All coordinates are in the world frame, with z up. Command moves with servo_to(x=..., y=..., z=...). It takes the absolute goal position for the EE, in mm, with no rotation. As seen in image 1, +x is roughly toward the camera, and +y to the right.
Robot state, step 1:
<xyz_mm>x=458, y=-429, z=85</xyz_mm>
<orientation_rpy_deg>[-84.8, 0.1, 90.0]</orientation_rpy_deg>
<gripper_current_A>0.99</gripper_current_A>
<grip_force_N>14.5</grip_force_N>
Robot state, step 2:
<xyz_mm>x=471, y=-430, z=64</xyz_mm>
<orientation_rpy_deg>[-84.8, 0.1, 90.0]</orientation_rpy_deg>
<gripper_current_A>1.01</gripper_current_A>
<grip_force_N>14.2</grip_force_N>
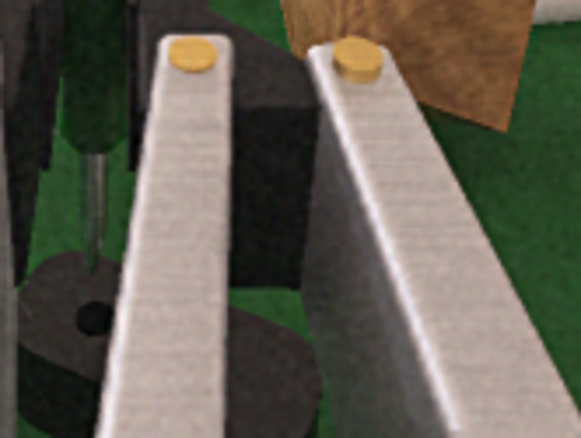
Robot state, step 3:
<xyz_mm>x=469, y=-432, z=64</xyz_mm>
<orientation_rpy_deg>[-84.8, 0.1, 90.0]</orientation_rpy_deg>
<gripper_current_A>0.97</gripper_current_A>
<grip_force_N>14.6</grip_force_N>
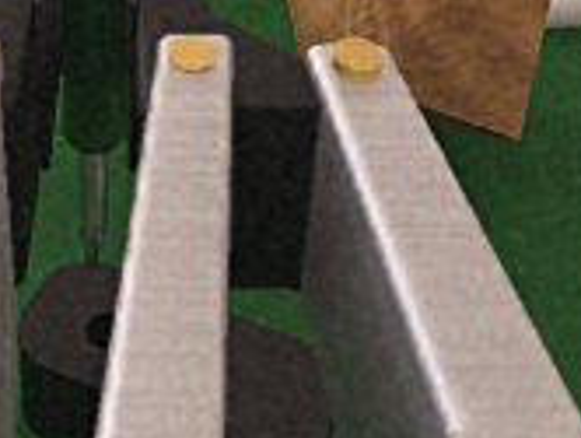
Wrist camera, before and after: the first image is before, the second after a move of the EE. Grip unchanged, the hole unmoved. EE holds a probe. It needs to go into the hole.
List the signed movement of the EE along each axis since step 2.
x=-2, y=-2, z=0
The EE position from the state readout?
x=469, y=-432, z=64
